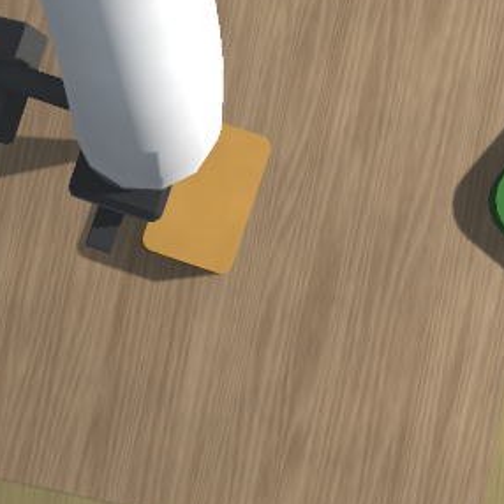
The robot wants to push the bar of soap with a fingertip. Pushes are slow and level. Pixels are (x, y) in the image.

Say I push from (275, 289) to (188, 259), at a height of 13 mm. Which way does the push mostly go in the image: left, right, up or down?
left

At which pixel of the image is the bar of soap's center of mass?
(204, 194)

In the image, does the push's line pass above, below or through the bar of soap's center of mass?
Below it

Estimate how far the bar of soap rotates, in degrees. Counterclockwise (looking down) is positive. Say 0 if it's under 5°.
-26
